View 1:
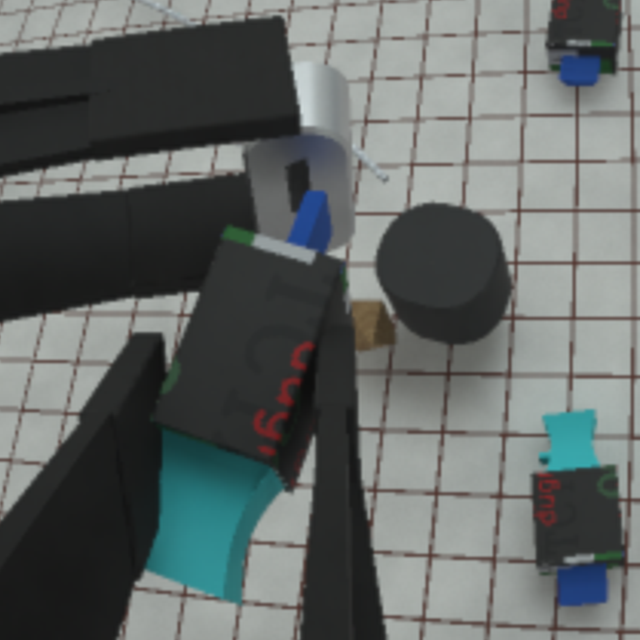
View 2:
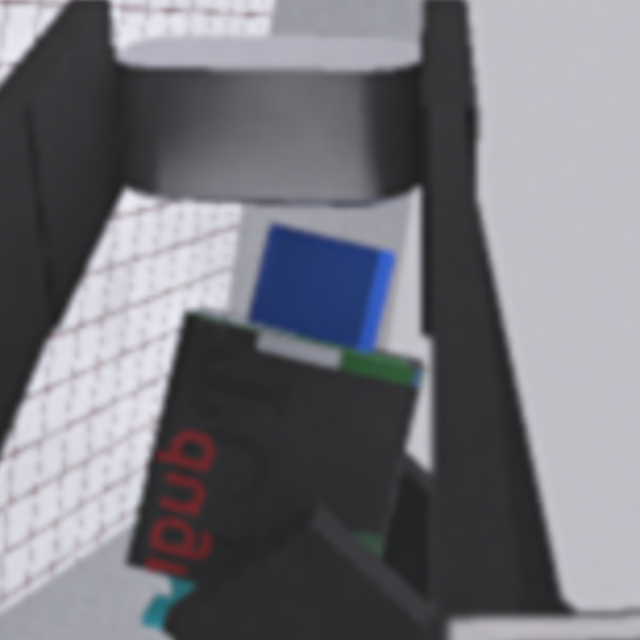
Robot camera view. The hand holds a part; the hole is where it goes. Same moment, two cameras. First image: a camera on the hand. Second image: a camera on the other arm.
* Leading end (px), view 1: [319, 209]
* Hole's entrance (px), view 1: [299, 189]
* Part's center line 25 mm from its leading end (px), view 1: [268, 347]
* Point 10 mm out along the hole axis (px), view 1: [299, 235]
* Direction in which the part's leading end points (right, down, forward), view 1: [0.32, -0.89, 0.32]
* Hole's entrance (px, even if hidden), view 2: [294, 184]
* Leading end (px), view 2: [332, 236]
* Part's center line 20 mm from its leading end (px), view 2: [295, 394]
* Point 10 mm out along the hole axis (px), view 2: [296, 262]
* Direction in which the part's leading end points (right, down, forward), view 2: [0.23, -0.95, 0.20]
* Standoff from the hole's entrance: 8 mm
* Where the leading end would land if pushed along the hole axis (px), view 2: [331, 175]
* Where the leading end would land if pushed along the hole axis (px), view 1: [319, 173]
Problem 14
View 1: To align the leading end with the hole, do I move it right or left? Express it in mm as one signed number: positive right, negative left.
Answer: -3
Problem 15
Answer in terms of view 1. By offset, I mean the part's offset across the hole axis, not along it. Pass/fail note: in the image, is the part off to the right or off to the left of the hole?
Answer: Off to the right
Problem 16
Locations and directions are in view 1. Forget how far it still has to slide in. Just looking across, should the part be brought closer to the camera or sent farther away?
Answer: farther away
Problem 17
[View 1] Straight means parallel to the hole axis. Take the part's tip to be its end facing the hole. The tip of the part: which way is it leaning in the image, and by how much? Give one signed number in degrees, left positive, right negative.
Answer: -20°
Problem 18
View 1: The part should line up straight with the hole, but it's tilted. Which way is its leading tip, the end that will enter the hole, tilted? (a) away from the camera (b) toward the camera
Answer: b
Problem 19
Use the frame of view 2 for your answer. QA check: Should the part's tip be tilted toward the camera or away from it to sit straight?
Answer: The tip should be tilted 20° toward the camera.
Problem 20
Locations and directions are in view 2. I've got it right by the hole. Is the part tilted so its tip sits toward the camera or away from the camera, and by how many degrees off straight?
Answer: Tip away from the camera, 20°
